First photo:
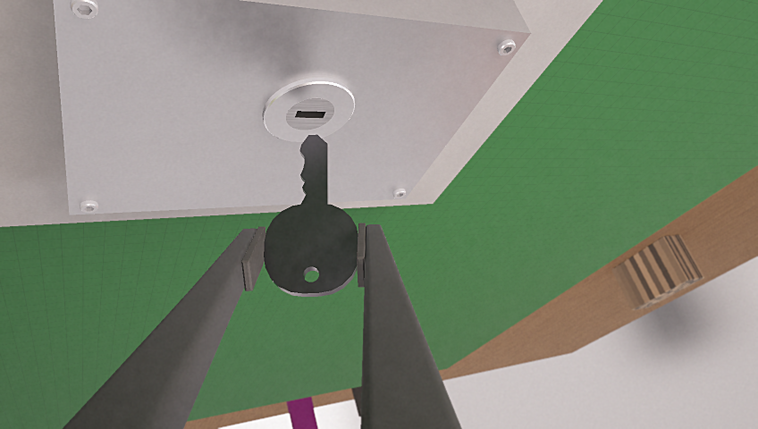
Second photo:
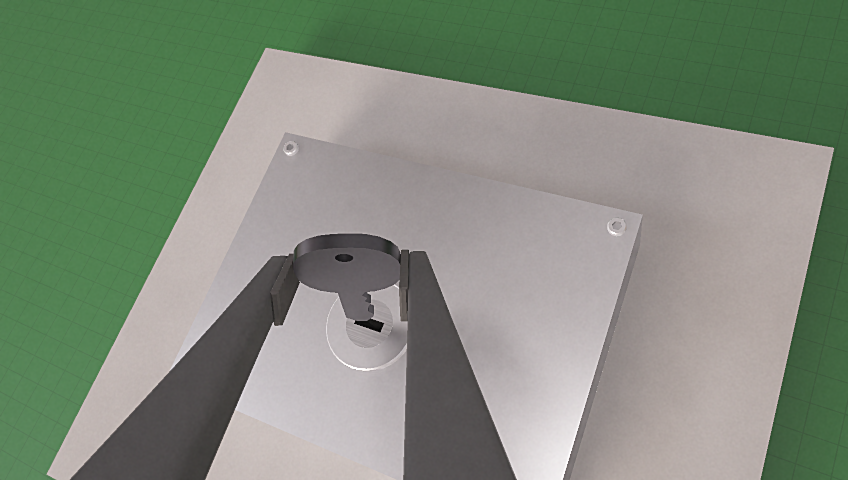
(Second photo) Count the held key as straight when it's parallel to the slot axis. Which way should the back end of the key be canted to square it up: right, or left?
It should be canted left.
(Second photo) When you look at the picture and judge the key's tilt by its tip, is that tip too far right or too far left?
The tip is too far left.
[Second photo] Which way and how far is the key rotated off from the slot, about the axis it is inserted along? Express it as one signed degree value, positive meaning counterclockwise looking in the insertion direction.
+24°
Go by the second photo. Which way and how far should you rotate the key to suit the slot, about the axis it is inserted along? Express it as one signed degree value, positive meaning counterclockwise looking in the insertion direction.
-24°
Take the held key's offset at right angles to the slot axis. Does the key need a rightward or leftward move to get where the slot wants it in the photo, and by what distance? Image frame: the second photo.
Leftward, 0.9 mm
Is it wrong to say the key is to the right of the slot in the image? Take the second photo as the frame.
No
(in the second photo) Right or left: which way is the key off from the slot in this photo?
It's off to the right.
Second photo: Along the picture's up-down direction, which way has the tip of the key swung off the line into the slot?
Downward
